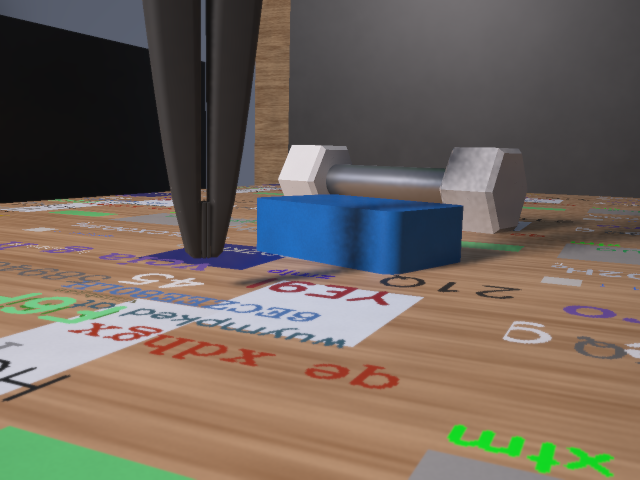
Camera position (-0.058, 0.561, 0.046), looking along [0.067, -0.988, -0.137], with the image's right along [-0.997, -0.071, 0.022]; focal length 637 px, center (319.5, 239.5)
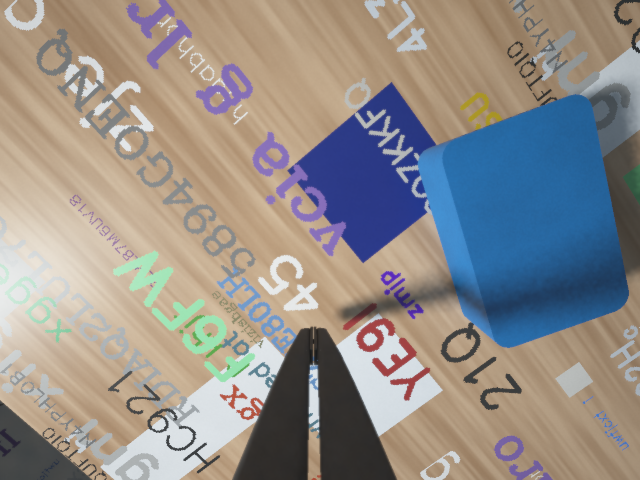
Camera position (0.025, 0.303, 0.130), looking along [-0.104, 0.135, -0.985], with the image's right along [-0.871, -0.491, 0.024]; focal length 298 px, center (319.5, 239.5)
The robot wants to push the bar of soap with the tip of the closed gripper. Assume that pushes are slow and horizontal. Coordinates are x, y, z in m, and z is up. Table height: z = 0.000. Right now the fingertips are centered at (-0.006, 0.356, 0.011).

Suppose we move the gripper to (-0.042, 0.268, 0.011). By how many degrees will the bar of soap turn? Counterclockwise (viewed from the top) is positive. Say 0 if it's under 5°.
-28

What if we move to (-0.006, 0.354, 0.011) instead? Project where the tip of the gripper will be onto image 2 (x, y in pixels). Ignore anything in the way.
(315, 330)

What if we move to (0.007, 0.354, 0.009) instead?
(289, 314)
